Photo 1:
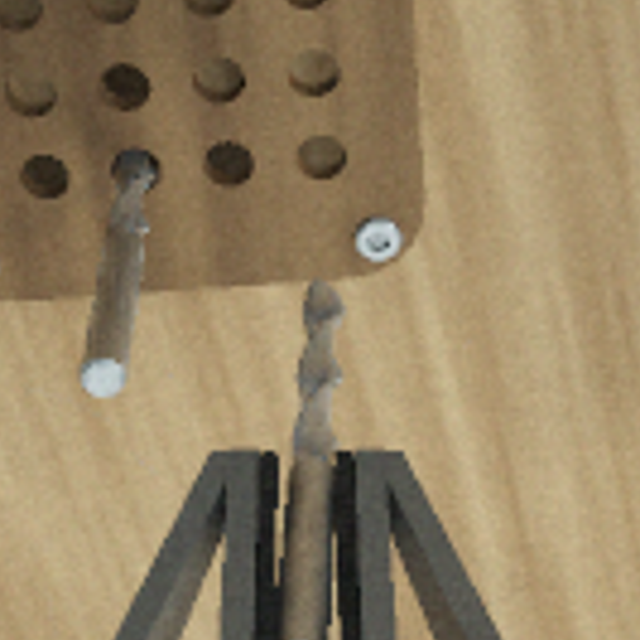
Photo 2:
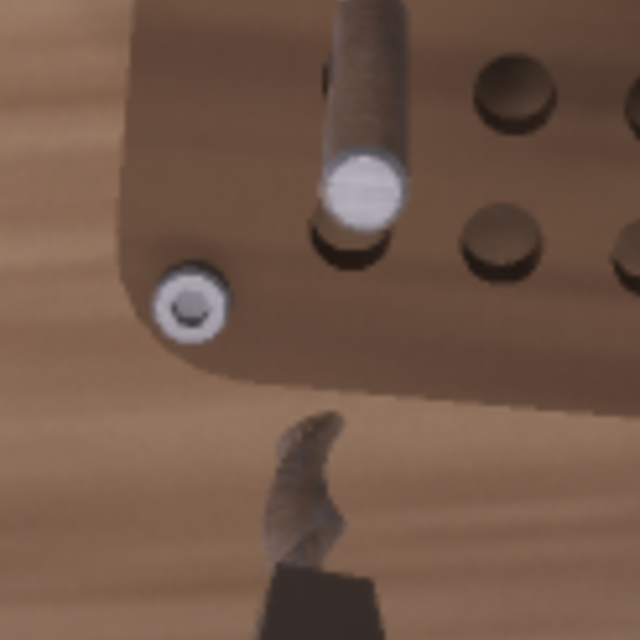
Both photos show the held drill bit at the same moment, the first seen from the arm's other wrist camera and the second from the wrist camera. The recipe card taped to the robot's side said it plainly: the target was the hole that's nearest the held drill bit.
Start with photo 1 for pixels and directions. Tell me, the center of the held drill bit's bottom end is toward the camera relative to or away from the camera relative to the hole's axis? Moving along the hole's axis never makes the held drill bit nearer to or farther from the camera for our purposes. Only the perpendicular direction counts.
Away
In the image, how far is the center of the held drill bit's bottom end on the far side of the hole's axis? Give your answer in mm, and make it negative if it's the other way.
+1.6
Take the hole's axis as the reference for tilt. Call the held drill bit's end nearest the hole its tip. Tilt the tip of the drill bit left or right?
Left
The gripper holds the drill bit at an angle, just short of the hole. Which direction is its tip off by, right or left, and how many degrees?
Right, 2.4 degrees
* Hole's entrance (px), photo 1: [321, 157]
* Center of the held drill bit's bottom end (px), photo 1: [326, 294]
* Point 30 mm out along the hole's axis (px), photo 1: [321, 308]
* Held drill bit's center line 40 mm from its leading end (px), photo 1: [307, 557]
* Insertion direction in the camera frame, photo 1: [0.01, -0.52, 0.85]
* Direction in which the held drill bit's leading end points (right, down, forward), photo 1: [0.05, -0.51, 0.86]
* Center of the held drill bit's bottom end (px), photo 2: [310, 435]
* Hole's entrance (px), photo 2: [351, 230]
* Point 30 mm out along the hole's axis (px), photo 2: [336, 483]
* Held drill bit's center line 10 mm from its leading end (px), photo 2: [304, 533]
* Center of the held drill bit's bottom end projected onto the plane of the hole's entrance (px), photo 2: [326, 233]
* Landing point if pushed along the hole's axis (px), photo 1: [325, 170]
